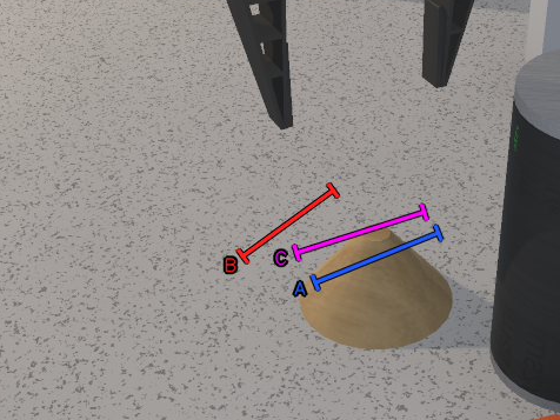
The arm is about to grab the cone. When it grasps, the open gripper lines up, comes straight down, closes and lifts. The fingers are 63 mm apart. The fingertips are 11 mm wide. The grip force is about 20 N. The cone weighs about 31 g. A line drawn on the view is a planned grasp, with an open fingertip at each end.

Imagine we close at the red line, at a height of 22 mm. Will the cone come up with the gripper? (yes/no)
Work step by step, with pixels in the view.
Open fingertips: (242, 256) and (333, 190)
Way in: clear.
Between the pads: nothing. They close 25 mm to the side of it.
Answer: no
